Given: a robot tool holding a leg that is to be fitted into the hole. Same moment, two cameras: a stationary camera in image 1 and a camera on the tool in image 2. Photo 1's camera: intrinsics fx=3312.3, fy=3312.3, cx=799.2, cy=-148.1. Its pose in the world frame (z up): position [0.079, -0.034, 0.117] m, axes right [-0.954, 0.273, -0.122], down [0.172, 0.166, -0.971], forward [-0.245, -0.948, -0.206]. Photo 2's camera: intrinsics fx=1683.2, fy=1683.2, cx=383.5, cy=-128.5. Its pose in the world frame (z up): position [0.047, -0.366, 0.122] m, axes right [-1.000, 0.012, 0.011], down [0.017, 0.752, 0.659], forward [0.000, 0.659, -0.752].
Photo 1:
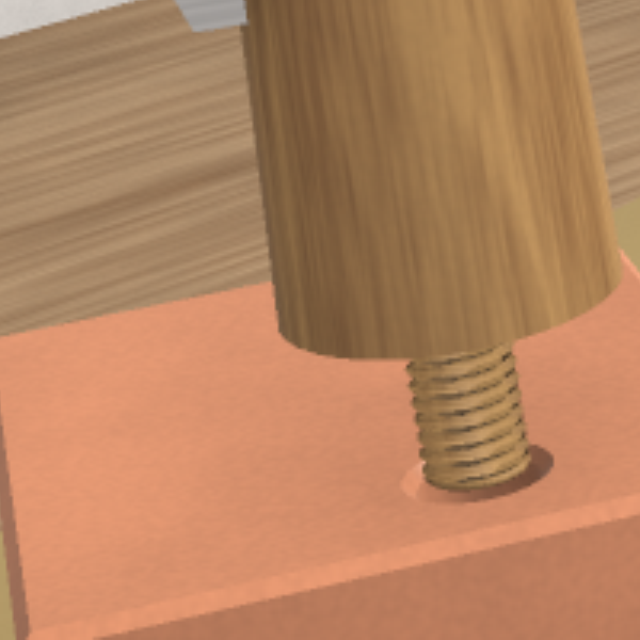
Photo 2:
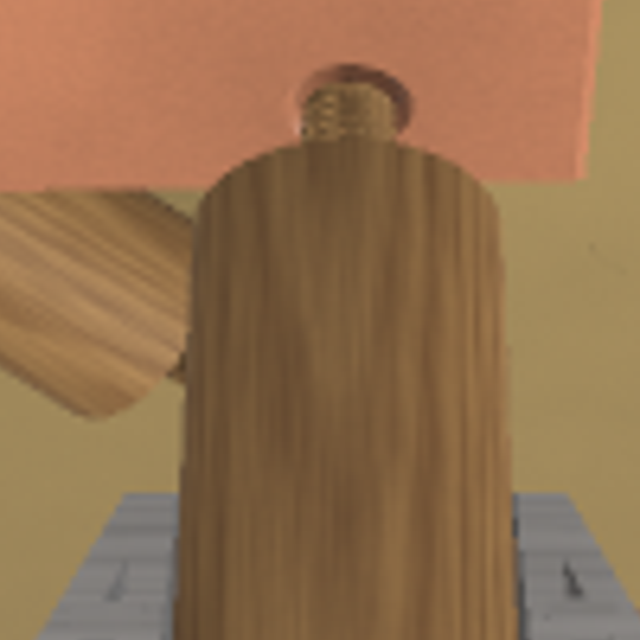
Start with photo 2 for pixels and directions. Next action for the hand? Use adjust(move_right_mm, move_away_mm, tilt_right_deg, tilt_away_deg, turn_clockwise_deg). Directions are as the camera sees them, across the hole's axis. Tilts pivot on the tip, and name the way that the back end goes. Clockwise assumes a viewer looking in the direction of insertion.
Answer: adjust(0.0, 0.0, 0, 0, 0)
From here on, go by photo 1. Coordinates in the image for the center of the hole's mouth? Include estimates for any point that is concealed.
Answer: [477, 472]
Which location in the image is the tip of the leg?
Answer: [477, 470]
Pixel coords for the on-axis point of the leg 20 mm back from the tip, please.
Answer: [437, 204]
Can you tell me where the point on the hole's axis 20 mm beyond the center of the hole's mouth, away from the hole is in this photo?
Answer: [437, 206]
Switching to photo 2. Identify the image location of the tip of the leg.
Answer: [348, 109]
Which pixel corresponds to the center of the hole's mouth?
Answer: [348, 108]
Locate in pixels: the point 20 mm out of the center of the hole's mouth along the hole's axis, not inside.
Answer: [347, 309]
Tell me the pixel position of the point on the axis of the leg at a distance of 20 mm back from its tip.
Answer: [347, 311]
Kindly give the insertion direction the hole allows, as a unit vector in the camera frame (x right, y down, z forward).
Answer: [-0.01, -0.66, 0.75]
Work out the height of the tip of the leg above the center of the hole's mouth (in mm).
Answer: 0.1
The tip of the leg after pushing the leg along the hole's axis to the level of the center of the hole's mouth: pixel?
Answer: [348, 108]
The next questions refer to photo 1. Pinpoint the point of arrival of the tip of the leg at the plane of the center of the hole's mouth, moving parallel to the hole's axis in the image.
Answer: [477, 472]
